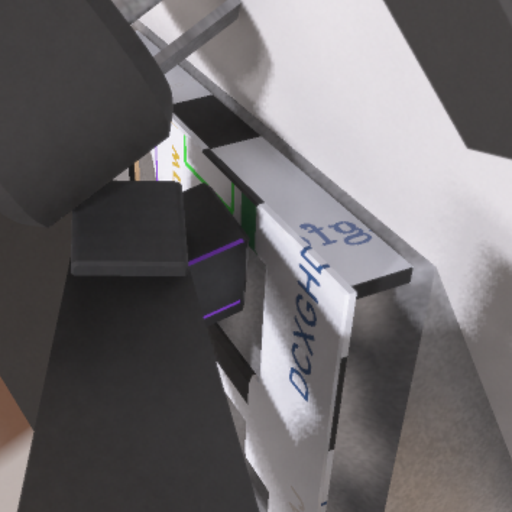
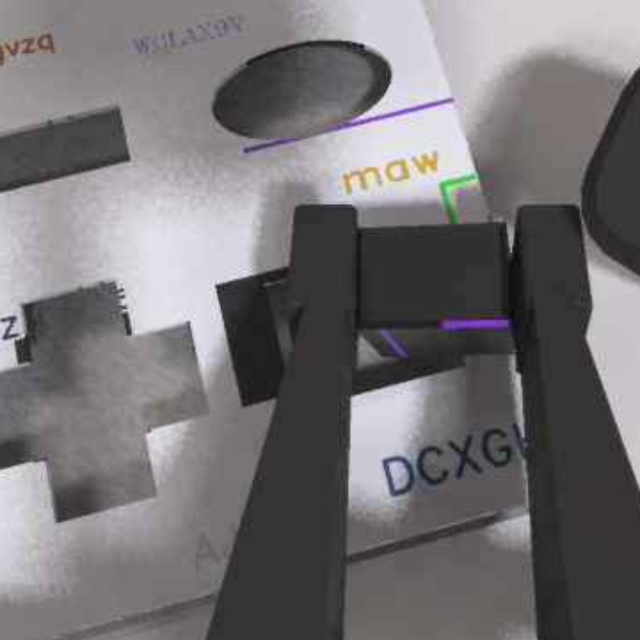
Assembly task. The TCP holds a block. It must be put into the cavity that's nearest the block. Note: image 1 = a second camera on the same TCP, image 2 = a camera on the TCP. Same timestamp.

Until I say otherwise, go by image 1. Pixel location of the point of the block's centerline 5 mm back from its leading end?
[203, 257]
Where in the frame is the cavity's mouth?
[230, 295]
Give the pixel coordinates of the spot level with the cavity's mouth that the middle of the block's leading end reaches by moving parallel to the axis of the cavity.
[237, 243]
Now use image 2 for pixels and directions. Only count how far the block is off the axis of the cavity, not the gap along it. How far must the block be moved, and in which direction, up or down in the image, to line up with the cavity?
1.4 mm down
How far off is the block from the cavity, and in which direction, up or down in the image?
1.4 mm up
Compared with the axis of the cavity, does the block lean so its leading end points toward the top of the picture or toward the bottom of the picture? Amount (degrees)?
4° up
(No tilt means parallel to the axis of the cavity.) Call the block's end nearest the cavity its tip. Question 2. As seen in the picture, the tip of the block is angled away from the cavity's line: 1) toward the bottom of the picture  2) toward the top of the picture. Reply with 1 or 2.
2
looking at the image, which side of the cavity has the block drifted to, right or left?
right
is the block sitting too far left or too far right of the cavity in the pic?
too far right
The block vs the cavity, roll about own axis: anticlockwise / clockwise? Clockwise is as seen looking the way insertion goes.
clockwise
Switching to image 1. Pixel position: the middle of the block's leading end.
[228, 246]
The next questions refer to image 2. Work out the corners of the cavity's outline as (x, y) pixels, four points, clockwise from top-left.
[264, 282], [430, 240], [467, 364], [294, 410]
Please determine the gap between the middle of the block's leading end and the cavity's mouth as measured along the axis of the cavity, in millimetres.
1.8
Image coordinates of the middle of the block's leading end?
[448, 312]
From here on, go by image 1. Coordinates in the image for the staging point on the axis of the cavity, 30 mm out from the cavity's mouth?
[80, 340]
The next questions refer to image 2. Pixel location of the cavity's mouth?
[364, 323]
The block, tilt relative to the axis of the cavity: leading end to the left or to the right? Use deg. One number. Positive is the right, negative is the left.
7
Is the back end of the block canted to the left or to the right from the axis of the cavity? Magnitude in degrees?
7° left
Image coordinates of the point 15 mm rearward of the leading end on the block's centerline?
[438, 292]
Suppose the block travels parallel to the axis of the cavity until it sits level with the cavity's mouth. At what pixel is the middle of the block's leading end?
[447, 314]
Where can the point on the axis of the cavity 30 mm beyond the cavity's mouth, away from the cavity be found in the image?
[355, 266]
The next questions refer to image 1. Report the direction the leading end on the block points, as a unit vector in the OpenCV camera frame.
[0.90, -0.39, 0.17]
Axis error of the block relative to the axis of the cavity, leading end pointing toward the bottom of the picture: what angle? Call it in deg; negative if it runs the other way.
-7
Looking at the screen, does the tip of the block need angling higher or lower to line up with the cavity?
Lower
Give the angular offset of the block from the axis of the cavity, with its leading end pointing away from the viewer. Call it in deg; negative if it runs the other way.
-4
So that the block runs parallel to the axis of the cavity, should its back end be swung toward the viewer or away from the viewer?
toward
